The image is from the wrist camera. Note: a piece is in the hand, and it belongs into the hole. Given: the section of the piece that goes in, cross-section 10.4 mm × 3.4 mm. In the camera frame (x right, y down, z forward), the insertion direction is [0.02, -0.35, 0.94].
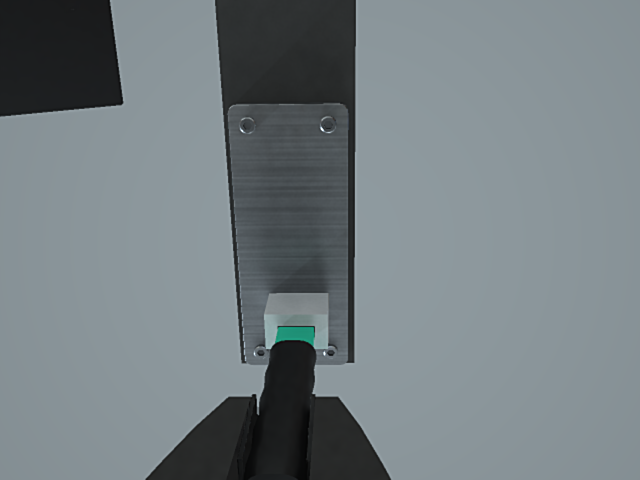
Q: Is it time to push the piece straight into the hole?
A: Yes. It's lined up and straight, so guide it straight in.
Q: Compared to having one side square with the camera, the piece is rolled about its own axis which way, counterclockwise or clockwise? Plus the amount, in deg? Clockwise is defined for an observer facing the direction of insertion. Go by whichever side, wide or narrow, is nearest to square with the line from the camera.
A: Counterclockwise, 9°
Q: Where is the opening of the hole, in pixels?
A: (296, 331)
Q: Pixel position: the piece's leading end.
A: (296, 332)
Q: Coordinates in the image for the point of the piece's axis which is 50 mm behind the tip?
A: (279, 451)
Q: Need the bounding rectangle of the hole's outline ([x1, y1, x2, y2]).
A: [277, 326, 314, 337]
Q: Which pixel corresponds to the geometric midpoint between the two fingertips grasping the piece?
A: (284, 415)
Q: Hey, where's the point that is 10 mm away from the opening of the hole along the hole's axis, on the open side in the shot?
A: (294, 350)
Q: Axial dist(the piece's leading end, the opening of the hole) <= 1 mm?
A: Yes
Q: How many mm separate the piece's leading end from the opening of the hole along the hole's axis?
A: 0.2 mm
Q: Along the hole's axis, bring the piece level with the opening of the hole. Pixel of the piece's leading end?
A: (296, 331)
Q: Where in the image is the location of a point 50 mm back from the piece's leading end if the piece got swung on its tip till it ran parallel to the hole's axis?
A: (280, 451)
